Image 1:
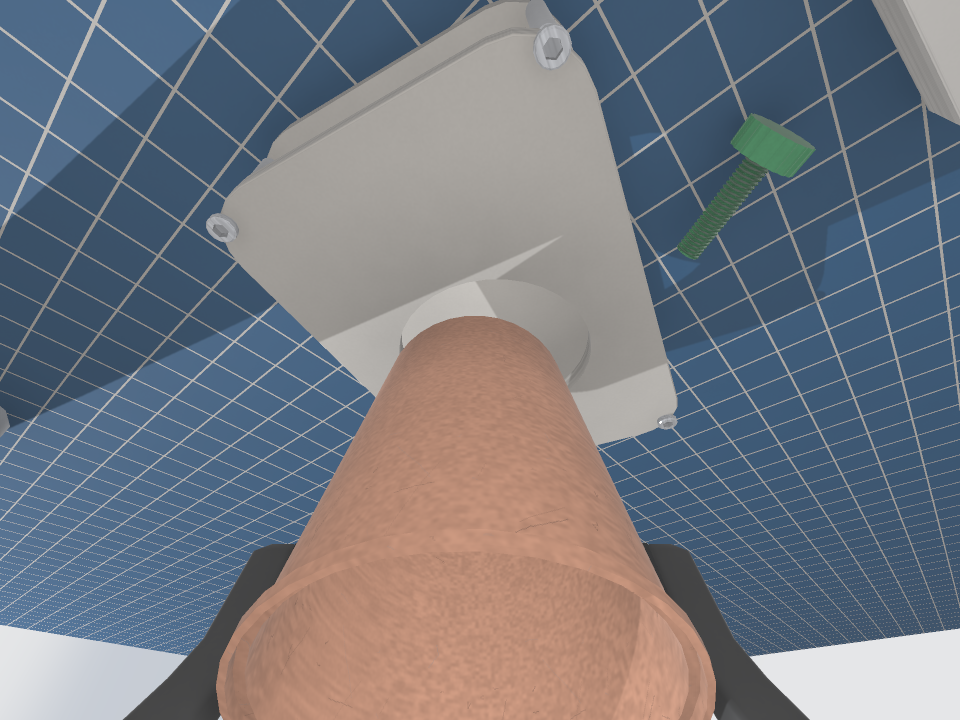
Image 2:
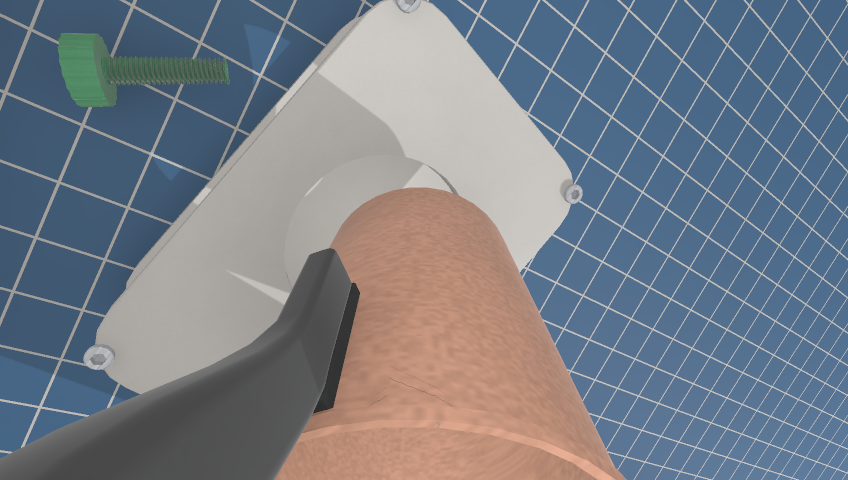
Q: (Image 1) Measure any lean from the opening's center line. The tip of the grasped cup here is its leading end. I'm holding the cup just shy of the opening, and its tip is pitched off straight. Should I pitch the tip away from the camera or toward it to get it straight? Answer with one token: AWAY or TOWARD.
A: TOWARD

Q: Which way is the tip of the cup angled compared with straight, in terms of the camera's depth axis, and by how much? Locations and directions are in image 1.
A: Away from the camera, 21°

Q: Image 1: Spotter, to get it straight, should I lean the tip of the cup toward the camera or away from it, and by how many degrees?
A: Toward the camera, 21°

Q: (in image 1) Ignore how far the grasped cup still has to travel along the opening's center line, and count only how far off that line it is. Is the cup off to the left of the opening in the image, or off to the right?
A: It's off to the left.

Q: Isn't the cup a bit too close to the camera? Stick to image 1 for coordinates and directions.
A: No

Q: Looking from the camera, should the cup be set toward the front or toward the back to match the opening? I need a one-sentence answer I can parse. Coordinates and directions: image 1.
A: It should be set toward the front.
